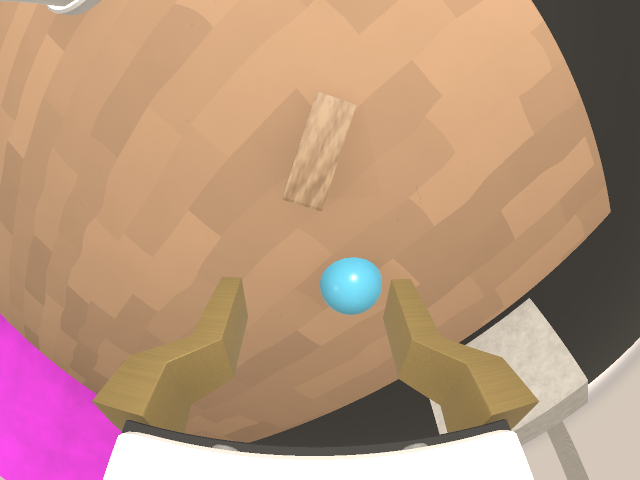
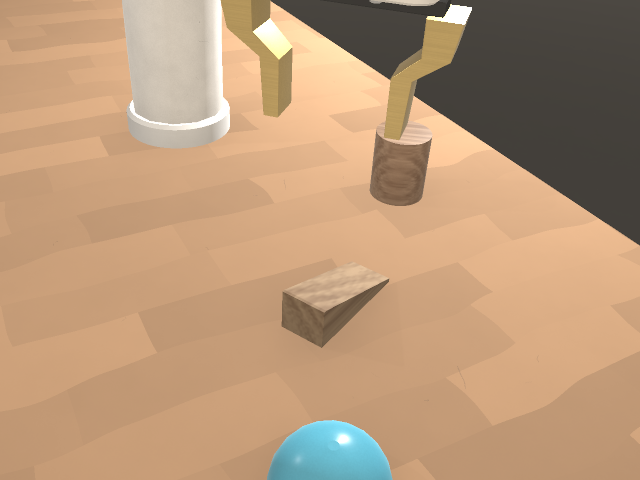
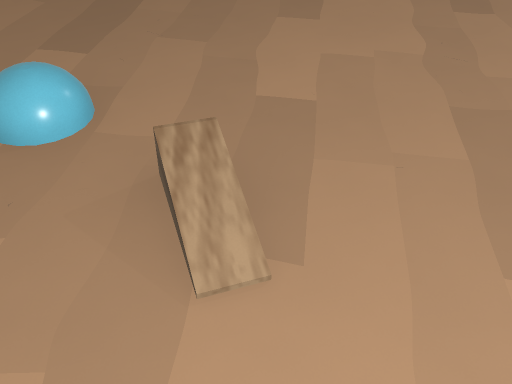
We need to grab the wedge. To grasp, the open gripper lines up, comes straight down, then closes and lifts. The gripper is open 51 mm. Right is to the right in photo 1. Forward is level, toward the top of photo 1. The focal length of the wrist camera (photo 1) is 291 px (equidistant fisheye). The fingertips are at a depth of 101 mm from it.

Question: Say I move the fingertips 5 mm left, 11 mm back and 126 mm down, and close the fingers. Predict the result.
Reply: It's held firmly, and lifts cleanly.

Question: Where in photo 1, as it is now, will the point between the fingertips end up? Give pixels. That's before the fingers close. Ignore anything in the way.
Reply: (308, 199)

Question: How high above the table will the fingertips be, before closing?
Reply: 10 mm

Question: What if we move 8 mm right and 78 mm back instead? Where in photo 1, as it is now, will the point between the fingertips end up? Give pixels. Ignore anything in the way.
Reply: (331, 406)

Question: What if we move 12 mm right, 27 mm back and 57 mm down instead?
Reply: (337, 270)

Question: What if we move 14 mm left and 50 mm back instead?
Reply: (288, 379)

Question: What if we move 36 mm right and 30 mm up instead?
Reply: (439, 360)

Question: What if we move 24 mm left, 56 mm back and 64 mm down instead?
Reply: (279, 300)

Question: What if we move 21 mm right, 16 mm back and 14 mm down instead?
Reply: (364, 306)

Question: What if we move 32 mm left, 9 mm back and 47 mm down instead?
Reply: (253, 252)
